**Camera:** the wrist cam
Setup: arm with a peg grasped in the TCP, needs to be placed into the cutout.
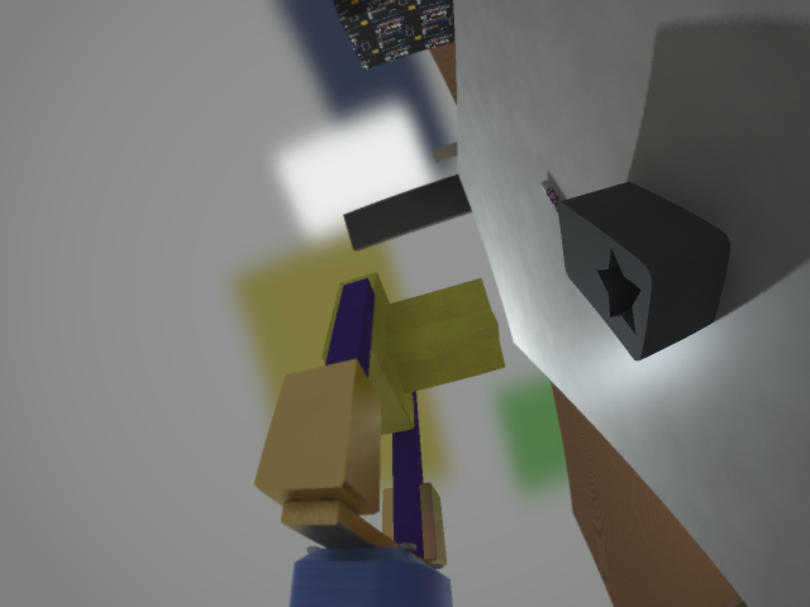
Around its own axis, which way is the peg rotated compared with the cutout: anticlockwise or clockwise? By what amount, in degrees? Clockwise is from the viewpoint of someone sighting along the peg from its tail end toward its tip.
0.0 deg
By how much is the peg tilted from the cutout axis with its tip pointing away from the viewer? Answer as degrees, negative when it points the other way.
1.6
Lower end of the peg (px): (492, 322)
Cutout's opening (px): (618, 292)
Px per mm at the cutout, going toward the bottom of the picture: 1.9
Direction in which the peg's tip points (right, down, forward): [0.95, -0.27, -0.14]
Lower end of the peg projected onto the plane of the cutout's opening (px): (616, 278)
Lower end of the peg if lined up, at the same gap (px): (496, 335)
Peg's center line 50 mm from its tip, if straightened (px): (395, 351)
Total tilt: 2.3 deg
